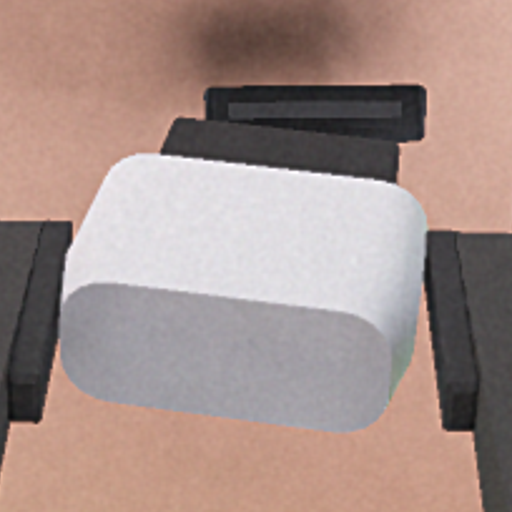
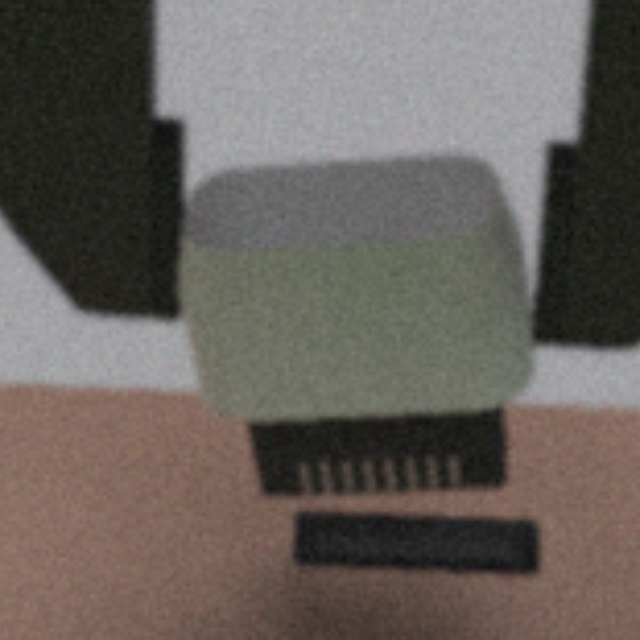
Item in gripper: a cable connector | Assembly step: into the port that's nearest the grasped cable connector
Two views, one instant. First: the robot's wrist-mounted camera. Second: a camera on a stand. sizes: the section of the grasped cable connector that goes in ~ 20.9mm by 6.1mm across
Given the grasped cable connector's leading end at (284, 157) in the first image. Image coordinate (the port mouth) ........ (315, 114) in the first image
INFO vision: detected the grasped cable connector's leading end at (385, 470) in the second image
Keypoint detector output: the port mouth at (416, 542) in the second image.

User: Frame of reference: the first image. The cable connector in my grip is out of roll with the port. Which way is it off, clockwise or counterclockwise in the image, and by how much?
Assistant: Clockwise, by 2°.
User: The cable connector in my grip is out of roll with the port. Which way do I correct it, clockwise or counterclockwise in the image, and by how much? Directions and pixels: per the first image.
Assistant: Counterclockwise, by 2°.
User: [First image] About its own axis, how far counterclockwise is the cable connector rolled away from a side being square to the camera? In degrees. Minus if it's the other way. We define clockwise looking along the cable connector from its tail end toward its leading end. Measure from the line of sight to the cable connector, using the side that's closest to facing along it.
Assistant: +12
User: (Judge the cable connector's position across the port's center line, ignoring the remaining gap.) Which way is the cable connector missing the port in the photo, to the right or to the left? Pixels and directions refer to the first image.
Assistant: It's missing it to the left.
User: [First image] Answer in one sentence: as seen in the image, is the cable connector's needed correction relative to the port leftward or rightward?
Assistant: Its needed correction is rightward.
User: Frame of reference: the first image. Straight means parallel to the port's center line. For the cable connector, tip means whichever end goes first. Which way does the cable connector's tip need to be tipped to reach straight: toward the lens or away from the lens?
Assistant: Toward the lens, by 4°.
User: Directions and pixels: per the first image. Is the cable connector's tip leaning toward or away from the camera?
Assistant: It's leaning away from the camera.
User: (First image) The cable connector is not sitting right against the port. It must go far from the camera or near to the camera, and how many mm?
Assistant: Far from the camera, by 0.8 mm.
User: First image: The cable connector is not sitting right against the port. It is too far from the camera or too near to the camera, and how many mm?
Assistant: Too near to the camera, by 0.8 mm.
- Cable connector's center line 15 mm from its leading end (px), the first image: (256, 250)
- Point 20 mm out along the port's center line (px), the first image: (319, 246)
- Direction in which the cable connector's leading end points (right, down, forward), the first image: [0.13, -0.35, 0.93]
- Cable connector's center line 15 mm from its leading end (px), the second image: (362, 336)
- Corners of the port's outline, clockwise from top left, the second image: (293, 508), (539, 519), (541, 576), (290, 566)
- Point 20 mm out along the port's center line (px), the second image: (425, 378)
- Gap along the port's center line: 8.0 mm
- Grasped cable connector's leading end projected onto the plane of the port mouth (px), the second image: (382, 534)
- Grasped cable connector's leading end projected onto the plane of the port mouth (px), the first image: (285, 108)
